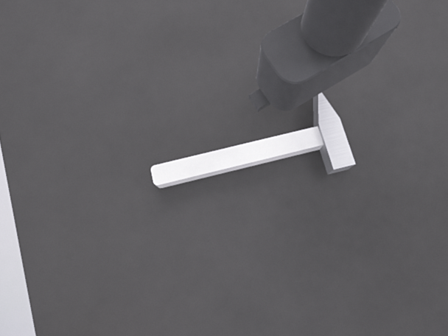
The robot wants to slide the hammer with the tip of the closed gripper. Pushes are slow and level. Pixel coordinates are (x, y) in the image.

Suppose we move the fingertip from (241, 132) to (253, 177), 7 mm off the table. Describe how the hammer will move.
It slides, and turns counterclockwise by about 25° (seen from above).
